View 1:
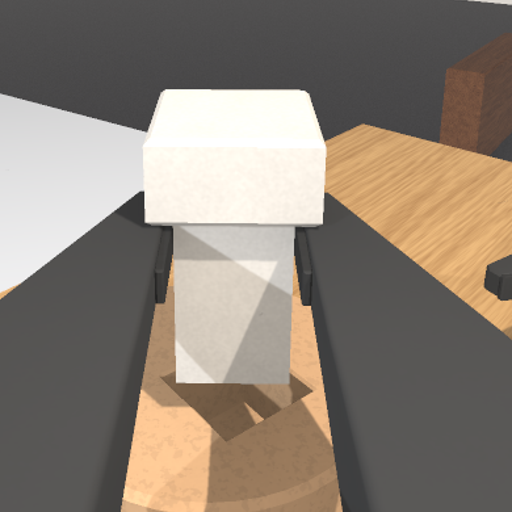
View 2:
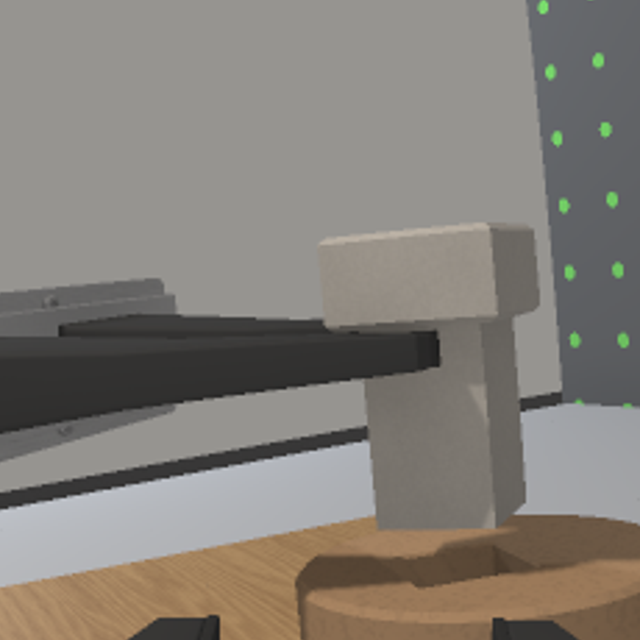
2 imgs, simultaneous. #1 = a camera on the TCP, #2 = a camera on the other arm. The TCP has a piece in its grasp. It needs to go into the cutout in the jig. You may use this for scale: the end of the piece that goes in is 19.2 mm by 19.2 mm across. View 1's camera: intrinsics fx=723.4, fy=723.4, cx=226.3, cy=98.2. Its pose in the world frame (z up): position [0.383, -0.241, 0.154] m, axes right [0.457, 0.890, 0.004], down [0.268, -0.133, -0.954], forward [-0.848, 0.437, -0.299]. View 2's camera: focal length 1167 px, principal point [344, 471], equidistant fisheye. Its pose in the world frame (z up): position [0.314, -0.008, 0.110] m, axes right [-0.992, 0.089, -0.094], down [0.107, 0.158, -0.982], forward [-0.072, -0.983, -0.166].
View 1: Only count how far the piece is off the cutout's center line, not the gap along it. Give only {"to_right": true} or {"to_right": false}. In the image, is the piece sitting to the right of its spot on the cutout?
{"to_right": false}
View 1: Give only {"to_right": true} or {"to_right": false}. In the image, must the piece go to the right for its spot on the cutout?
{"to_right": true}
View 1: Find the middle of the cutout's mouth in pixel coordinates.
[236, 381]
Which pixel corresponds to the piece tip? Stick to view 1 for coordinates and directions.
[232, 348]
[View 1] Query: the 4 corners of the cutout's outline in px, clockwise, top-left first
[161, 375], [244, 335], [313, 388], [226, 438]
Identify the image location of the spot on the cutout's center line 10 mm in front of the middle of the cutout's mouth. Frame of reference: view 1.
[237, 335]
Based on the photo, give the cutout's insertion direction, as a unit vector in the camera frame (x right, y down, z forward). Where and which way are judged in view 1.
[0.00, 0.95, 0.30]
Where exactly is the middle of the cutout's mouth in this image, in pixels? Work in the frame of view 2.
[459, 563]
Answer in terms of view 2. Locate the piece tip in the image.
[454, 515]
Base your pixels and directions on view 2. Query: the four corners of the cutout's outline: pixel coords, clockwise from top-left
[381, 560], [492, 541], [542, 566], [421, 587]
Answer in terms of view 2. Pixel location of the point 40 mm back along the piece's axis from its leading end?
[433, 264]
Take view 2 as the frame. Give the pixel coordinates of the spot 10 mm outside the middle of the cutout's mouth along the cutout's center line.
[454, 502]
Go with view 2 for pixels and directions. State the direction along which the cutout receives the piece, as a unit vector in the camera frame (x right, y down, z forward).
[0.09, 0.98, 0.17]
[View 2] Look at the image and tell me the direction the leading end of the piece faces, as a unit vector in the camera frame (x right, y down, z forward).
[0.09, 0.98, 0.17]
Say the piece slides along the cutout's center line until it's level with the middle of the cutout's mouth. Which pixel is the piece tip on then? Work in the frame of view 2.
[457, 562]
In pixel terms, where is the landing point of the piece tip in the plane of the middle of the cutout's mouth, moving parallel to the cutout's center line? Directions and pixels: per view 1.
[232, 383]
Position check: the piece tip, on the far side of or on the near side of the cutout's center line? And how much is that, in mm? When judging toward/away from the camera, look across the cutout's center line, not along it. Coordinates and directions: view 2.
Far side, 0.8 mm
